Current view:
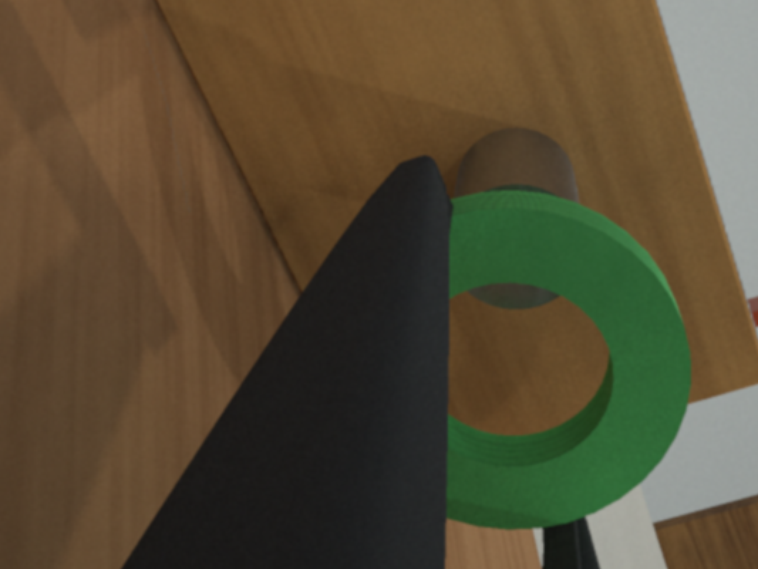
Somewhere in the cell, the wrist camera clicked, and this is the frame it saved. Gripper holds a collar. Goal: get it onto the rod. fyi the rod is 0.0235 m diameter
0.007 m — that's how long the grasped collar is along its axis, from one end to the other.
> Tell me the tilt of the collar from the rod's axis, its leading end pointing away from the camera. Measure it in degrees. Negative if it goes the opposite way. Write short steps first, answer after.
Leading end at (511, 350)
10 mm back along its center line: (508, 388)
If it were straight, that would be at (510, 392)
The difference has a component of 4.2 px toward the camera
At about 5.8 px/mm, that's 4.2 / 5.8 = 0.7 mm
Its back end leans asin(0.7 / 10) = 4° that way, so its leading end points away from the camera
Answer: +4
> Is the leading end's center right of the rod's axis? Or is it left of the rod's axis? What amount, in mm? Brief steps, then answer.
Leading end at (511, 350), rod at (516, 248)
Gap along the axis ≈ 12.1 mm
Pushed straight on, it lands at (511, 307)
Its miss has a component of 5.2 px left
Scale that way ≈ 5.92 px/mm
Offset = 5.2 / 5.92 = 0.9 mm
Answer: left, 0.9 mm
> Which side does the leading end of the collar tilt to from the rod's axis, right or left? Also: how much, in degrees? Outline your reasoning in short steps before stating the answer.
Leading end at (511, 350)
10 mm back along its center line: (508, 388)
If it were straight, that would be at (510, 392)
The difference has a component of 1.9 px left
At about 6.92 px/mm, that's 1.9 / 6.92 = 0.3 mm
Its back end leans asin(0.3 / 10) = 2° that way, so its leading end points right
Answer: right, 2°
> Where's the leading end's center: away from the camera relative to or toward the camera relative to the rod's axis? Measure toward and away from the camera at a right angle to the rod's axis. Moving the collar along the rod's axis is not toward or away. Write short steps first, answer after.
Leading end at (511, 350), rod at (516, 248)
Gap along the axis ≈ 12.1 mm
Pushed straight on, it lands at (511, 307)
Its miss has a component of 58.5 px away from the camera
Scale that way ≈ 5.22 px/mm
Offset = 58.5 / 5.22 = 11.2 mm
Answer: away
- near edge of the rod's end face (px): (516, 184)
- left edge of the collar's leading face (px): (341, 348)
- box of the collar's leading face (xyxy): [341, 190, 681, 495]
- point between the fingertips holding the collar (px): (499, 357)
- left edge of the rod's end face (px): (446, 248)
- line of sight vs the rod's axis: 29°
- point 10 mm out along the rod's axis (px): (516, 280)
